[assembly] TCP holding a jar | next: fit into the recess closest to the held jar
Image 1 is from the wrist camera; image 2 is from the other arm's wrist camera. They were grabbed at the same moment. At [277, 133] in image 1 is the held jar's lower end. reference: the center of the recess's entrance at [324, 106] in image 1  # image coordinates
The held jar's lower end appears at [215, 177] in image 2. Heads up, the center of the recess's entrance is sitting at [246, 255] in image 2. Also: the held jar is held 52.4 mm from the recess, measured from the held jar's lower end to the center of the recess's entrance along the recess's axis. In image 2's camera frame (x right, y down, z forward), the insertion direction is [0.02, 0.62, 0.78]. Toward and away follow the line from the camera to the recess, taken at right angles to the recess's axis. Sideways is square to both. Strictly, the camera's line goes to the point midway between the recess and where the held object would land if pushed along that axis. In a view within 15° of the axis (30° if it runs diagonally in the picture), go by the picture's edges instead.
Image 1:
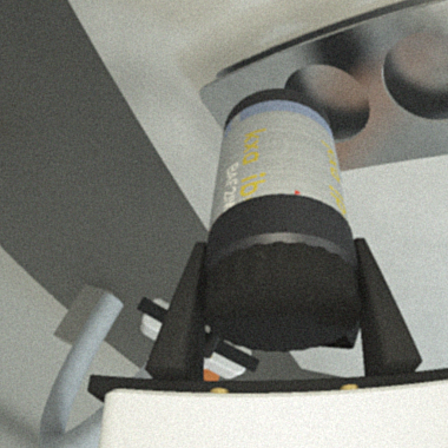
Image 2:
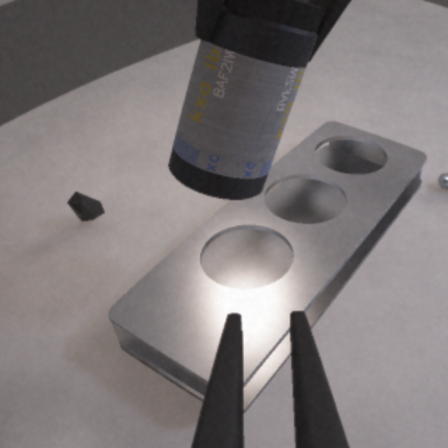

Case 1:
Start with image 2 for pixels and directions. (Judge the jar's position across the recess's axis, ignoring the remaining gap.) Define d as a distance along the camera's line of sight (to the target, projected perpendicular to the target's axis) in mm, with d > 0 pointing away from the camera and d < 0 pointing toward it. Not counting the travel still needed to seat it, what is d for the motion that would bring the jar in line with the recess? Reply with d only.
-8
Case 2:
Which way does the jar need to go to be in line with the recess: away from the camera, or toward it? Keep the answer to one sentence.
It needs to go toward the camera.
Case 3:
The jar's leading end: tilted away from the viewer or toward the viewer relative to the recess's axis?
toward
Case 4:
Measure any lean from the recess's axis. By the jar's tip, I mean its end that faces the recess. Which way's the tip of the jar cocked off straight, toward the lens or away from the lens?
Toward
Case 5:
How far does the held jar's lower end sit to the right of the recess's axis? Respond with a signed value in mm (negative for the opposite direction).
-14
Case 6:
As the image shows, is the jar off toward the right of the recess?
No
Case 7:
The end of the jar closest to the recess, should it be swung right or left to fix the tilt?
It should be swung right.
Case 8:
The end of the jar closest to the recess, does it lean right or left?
It leans left.
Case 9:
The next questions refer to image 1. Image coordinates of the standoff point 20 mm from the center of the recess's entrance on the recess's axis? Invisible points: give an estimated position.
[315, 123]
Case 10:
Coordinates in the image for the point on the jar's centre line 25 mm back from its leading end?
[278, 164]
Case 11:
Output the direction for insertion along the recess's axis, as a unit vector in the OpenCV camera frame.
[0.35, -0.76, 0.55]
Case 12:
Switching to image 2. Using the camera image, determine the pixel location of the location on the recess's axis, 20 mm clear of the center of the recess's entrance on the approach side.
[245, 229]
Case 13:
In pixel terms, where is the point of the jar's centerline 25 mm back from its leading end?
[227, 136]
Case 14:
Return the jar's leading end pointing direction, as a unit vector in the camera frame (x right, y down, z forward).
[-0.30, 0.74, 0.61]
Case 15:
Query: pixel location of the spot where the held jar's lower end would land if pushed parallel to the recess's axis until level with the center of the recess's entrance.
[222, 247]
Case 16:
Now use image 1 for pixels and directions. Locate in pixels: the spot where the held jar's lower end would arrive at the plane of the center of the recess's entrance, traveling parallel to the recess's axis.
[308, 85]
